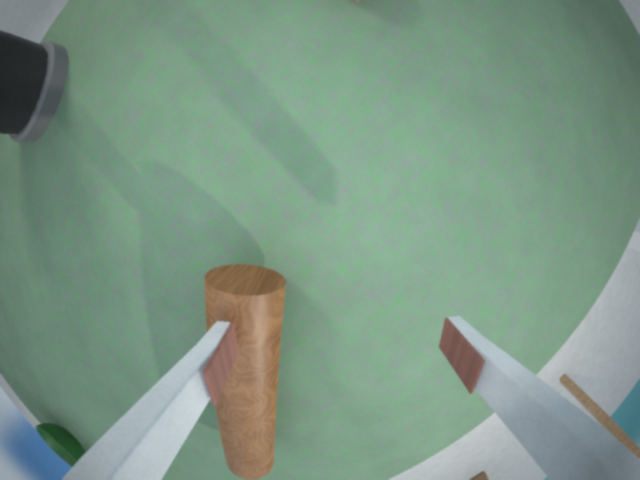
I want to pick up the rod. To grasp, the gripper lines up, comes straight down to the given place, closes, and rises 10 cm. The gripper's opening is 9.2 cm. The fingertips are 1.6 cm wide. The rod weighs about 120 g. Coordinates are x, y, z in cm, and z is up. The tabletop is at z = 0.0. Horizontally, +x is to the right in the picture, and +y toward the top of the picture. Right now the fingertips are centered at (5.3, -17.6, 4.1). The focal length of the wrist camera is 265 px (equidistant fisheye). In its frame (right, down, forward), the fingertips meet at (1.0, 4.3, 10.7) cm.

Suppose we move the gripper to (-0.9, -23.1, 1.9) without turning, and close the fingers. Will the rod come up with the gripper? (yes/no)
yes
